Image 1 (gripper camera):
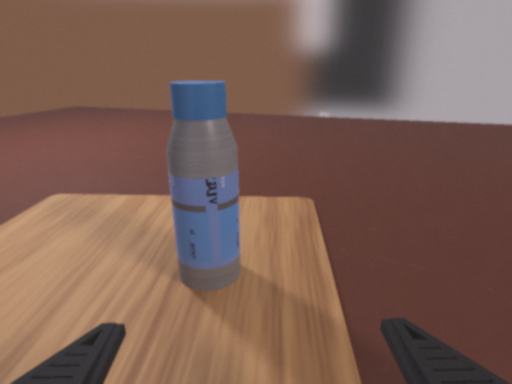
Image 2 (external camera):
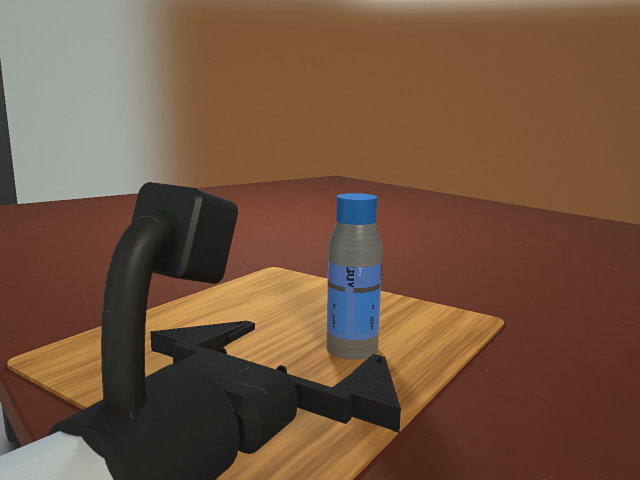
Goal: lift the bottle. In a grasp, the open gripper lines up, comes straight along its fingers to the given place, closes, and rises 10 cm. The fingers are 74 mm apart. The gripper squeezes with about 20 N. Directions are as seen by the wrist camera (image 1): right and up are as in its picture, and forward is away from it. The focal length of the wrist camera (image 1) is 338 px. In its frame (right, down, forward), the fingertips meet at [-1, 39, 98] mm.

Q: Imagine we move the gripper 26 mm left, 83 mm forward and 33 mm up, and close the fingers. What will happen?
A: A finger catches its edge, and pushes it aside.

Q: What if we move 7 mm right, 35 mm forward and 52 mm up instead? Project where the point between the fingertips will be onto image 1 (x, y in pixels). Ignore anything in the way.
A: [272, 158]

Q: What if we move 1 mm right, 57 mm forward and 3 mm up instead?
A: [256, 269]

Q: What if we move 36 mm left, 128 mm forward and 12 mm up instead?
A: [200, 231]

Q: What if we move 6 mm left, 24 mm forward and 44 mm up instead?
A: [238, 178]

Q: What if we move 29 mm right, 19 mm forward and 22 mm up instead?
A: [336, 242]

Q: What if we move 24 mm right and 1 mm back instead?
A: [336, 327]

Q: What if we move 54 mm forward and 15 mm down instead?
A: [254, 311]
